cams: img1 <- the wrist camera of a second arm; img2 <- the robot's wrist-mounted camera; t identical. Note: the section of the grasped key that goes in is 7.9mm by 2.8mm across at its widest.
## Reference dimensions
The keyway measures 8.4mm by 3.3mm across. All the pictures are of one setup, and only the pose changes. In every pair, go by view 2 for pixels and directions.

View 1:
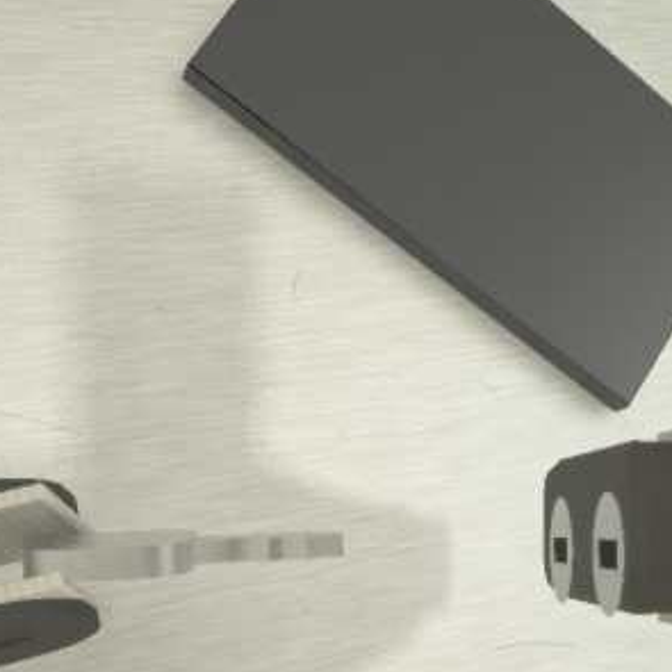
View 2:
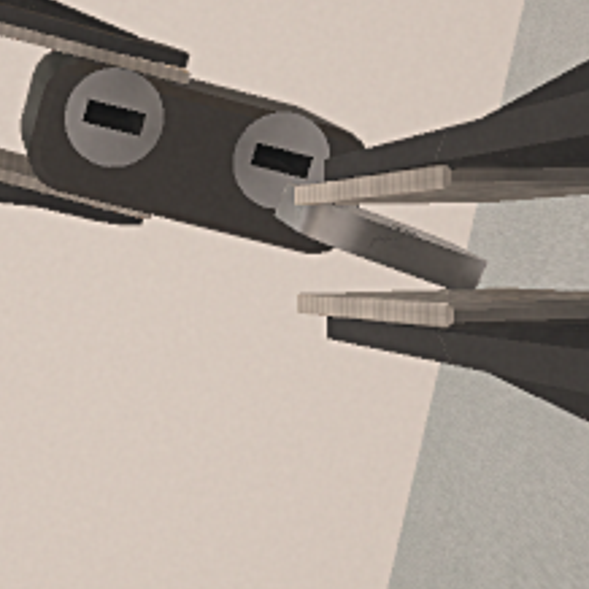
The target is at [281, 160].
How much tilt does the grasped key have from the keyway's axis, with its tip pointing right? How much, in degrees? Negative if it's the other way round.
0
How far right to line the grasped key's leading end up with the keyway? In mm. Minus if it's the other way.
2.3
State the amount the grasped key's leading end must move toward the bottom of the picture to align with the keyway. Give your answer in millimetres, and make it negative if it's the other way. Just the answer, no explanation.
-0.6
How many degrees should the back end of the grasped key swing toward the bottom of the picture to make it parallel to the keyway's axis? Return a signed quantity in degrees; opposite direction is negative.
2
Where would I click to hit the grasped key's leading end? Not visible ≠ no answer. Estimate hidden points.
[312, 200]

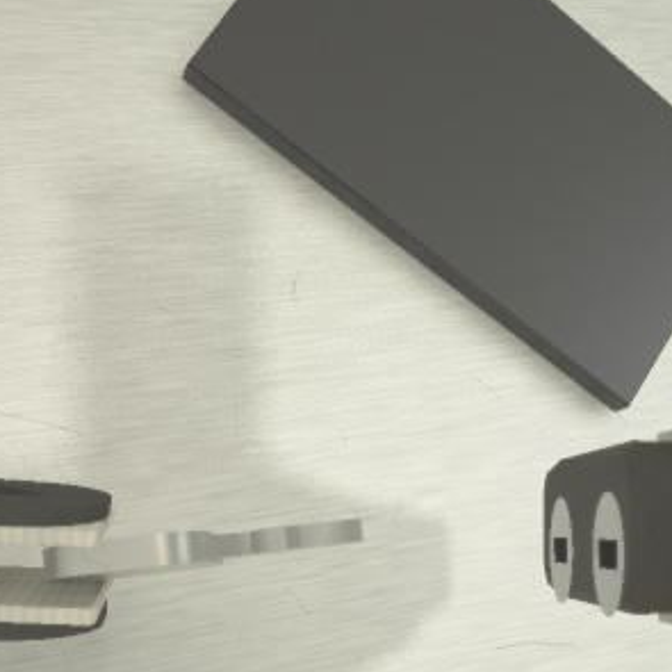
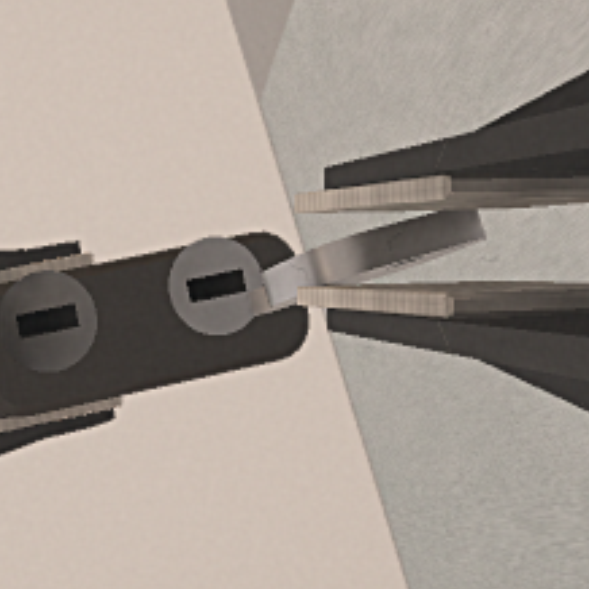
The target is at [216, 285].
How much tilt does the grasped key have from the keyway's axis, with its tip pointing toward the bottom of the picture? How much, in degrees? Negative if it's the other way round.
7
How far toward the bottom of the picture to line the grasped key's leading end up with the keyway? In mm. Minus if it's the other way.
-3.1
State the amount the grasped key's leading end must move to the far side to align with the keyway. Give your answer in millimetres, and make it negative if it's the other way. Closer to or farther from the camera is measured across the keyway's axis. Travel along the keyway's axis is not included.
4.1
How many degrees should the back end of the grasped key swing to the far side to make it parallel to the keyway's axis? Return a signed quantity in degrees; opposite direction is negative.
-6
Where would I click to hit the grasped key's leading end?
[257, 303]

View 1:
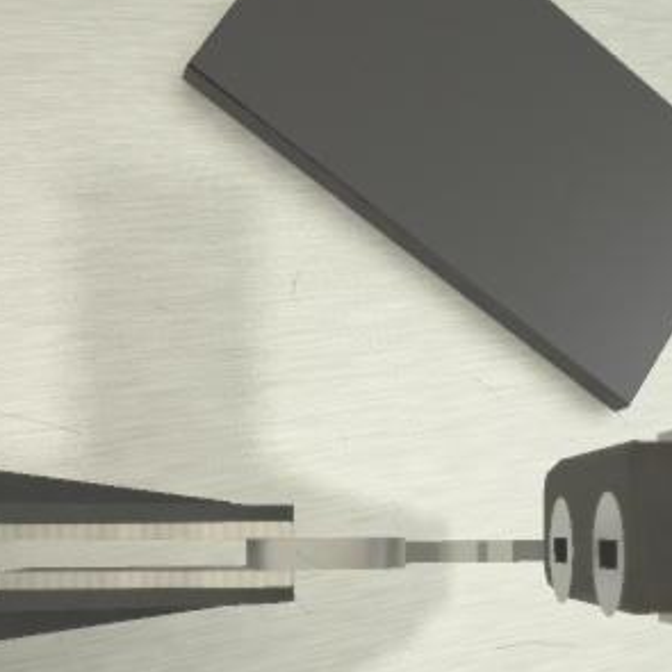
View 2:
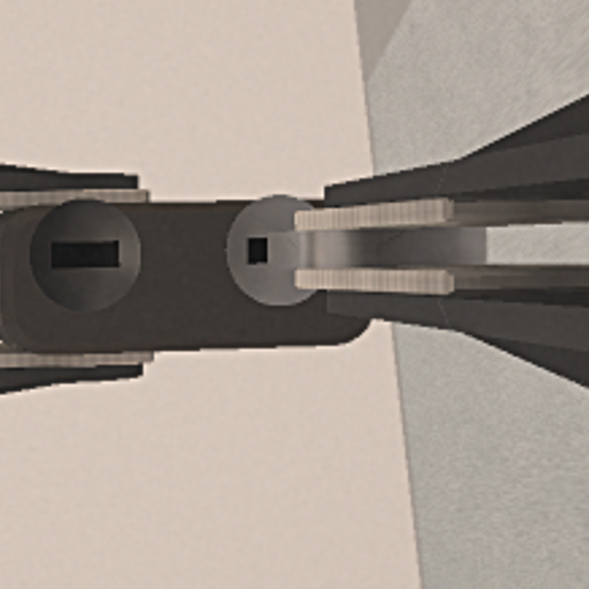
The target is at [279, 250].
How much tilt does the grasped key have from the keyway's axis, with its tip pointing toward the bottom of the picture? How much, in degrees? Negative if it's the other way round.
0
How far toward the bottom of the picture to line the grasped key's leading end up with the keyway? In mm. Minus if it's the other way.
0.0
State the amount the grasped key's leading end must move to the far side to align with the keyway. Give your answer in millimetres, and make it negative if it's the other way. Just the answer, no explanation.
0.0
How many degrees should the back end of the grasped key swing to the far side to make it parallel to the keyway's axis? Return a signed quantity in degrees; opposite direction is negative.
0
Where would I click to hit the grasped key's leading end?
[286, 250]

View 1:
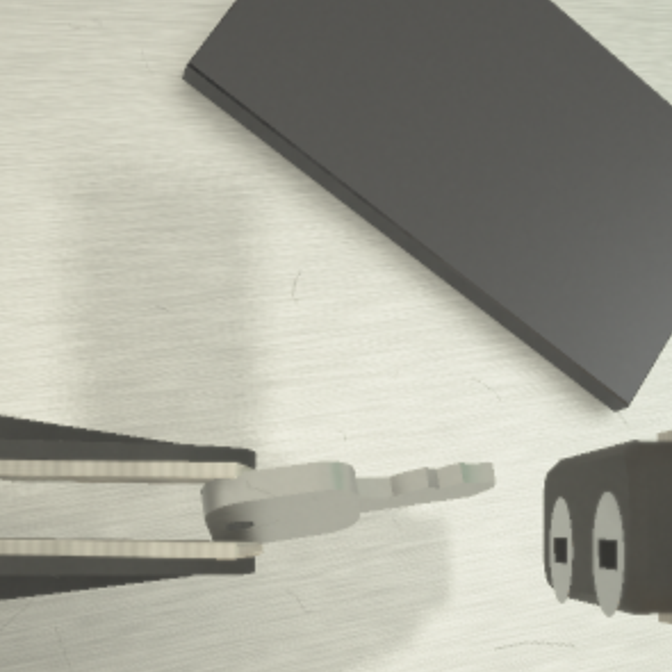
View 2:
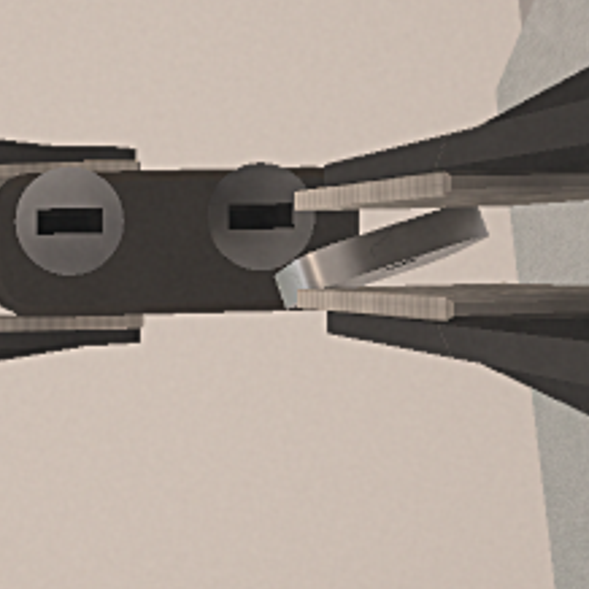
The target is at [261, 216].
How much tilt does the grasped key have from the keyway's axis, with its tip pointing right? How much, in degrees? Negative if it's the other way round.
0
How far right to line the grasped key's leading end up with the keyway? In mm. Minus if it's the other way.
-5.0
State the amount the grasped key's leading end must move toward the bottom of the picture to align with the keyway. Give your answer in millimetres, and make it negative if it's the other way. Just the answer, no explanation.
-10.0
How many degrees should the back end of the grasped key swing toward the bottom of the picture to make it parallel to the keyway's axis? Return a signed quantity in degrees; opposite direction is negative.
8
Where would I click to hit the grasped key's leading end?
[314, 293]
